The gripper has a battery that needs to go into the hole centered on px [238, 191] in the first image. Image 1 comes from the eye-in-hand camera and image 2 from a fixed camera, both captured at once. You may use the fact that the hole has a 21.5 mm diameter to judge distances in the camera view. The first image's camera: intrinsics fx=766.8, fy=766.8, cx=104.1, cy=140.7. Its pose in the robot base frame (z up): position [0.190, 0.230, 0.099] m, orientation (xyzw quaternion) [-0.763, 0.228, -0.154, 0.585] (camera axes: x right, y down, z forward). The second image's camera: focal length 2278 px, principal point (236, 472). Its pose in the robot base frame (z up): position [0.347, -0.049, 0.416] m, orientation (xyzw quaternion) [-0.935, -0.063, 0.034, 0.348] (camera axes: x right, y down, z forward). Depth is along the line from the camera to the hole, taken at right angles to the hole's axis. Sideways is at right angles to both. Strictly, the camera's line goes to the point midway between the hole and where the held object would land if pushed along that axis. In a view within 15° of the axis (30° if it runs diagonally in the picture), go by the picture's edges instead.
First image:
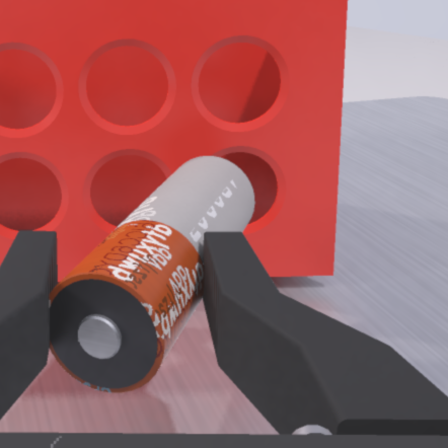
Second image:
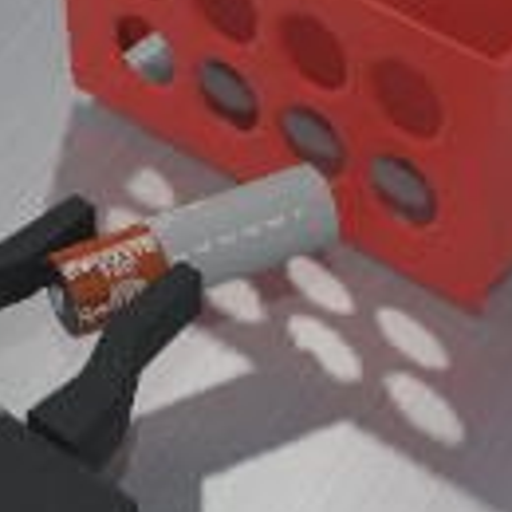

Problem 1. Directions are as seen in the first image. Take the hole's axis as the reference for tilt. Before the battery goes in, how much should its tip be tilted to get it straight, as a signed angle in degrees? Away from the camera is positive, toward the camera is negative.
-9°
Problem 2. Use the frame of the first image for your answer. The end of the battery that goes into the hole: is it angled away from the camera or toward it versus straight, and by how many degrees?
Away from the camera, 9°
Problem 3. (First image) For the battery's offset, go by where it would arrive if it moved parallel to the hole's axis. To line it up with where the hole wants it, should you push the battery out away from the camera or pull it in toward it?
Push out
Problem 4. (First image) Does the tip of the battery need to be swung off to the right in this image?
No.
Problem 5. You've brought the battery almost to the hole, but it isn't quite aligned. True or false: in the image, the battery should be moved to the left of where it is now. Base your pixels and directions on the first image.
False
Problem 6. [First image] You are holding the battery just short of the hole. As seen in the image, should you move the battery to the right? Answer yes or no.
Yes
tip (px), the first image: (211, 197)
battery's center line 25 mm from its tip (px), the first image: (181, 234)
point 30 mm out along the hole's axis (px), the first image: (258, 234)
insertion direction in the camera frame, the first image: [0.01, -0.27, 0.96]
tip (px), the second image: (318, 203)
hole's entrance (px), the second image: (400, 194)
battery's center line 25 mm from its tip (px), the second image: (228, 236)
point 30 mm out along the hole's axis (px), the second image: (324, 259)
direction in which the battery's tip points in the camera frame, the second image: [0.88, -0.36, 0.31]
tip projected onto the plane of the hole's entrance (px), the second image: (370, 160)
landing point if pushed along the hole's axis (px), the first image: (202, 171)
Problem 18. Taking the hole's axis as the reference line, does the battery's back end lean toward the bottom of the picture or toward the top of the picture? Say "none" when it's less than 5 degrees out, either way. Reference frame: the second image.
up
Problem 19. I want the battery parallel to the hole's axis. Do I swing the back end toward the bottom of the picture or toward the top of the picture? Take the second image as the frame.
down
